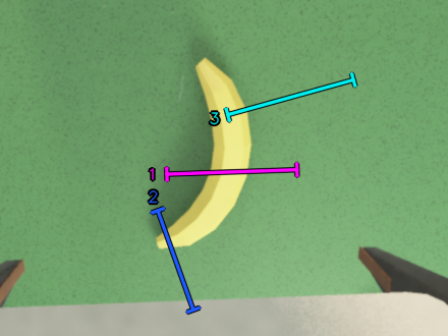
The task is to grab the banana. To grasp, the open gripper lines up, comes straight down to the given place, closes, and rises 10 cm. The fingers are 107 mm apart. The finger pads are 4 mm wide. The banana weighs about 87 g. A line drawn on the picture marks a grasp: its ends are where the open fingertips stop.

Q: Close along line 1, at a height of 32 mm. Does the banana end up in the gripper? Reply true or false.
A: false
